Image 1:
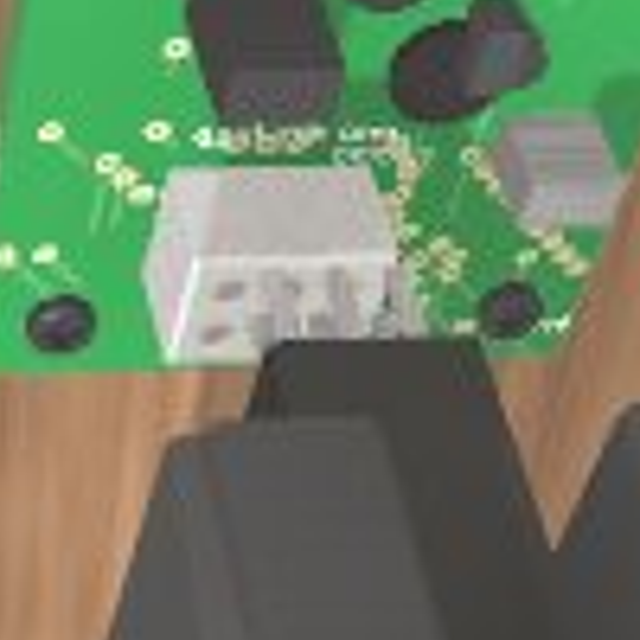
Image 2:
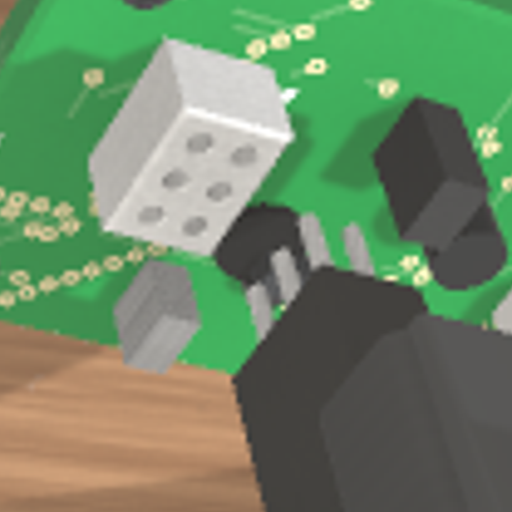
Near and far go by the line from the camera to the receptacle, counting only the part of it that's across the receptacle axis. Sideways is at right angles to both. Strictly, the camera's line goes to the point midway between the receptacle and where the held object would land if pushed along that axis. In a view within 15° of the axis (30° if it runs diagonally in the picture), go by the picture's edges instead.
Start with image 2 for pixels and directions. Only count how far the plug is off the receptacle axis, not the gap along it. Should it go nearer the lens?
Yes
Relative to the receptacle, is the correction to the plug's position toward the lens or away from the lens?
Toward the lens
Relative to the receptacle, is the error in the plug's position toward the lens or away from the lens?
Away from the lens
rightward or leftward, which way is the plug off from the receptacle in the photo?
rightward
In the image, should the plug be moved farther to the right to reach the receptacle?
No
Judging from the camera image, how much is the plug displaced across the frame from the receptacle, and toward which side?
5.5 mm toward the right
